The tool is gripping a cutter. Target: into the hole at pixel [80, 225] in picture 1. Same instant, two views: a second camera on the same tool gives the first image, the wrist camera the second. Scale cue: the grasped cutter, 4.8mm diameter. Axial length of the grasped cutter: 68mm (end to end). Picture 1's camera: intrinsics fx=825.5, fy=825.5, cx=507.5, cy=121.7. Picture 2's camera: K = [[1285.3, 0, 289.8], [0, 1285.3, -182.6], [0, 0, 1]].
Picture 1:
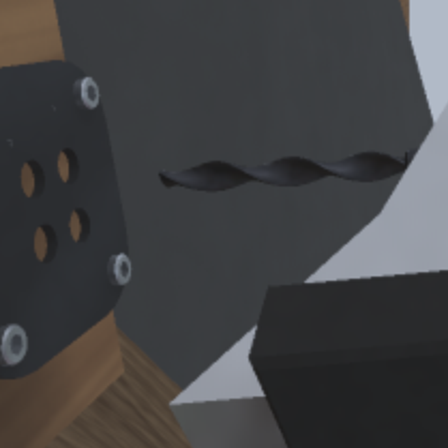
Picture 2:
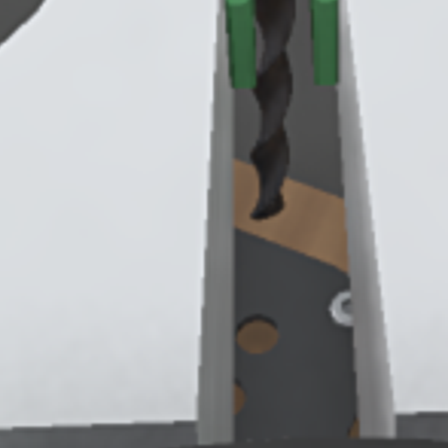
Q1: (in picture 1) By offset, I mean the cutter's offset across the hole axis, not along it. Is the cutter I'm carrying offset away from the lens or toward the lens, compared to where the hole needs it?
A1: It's offset away from the lens.
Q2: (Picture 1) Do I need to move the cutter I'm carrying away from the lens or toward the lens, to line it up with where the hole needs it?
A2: I need to move it toward the lens.
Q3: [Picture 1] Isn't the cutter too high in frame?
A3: Yes
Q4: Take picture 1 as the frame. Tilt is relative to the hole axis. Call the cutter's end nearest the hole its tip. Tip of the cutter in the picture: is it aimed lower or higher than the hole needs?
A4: higher
